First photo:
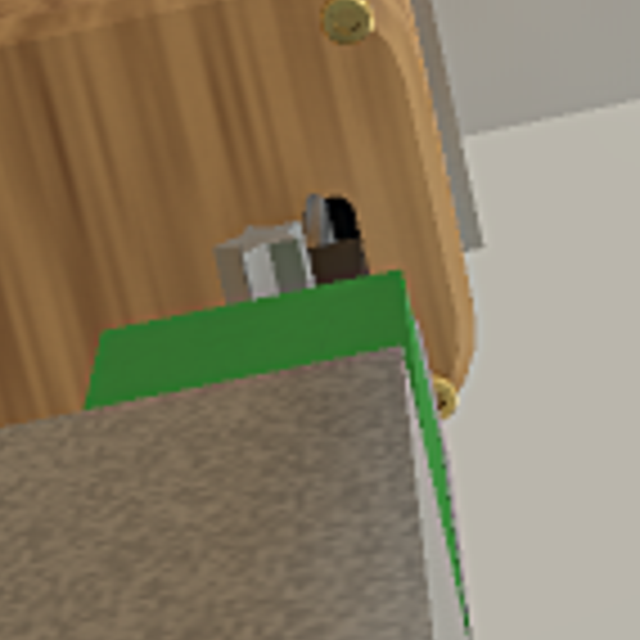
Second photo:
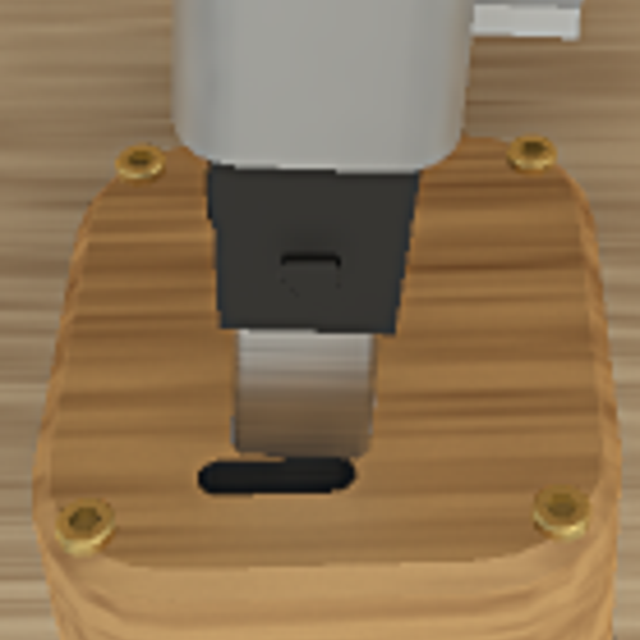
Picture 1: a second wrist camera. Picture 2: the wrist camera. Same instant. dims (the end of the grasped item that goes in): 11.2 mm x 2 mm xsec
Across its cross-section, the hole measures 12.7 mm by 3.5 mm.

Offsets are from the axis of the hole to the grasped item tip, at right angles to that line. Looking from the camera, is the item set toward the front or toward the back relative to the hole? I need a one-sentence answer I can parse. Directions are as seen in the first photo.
It is set toward the front.
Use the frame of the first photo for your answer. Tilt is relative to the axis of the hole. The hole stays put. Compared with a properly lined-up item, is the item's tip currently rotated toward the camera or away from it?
The tip is rotated 5° away from the camera.
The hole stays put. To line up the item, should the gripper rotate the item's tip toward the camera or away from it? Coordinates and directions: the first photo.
Rotate the tip 5° toward the camera.
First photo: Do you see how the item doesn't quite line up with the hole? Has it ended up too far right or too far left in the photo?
It's ended up too far left.
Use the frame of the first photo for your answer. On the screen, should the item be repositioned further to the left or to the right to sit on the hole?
It should be repositioned further to the right.
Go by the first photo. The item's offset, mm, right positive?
-1.8 mm
